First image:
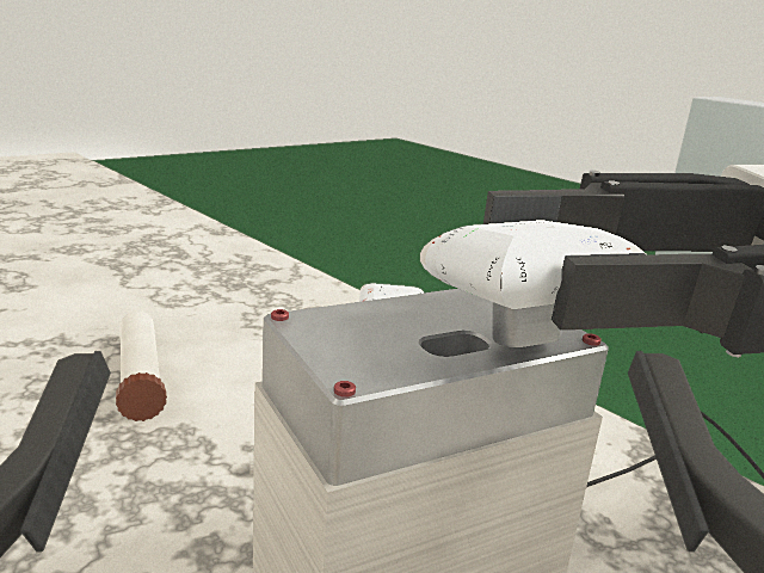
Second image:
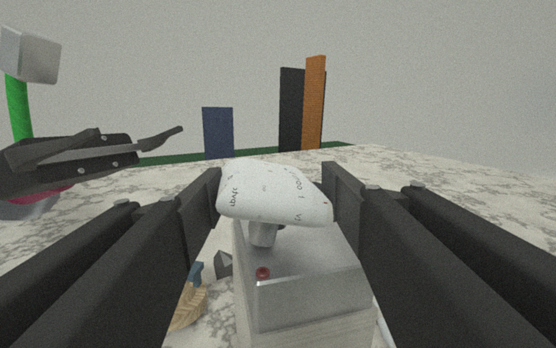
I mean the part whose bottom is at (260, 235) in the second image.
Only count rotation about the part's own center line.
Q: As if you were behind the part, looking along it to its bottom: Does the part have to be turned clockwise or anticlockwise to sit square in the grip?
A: clockwise
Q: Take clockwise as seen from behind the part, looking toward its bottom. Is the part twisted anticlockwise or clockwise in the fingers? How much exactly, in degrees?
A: anticlockwise, 9°
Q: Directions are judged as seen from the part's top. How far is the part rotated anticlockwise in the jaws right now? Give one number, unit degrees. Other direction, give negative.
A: 9
